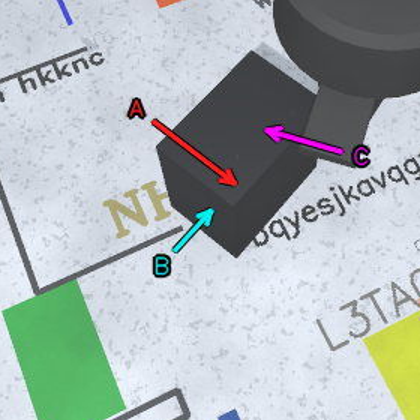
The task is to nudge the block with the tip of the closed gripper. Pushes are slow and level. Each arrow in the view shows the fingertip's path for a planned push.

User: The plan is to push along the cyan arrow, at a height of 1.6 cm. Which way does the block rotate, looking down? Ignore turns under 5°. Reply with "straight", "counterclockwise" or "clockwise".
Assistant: straight
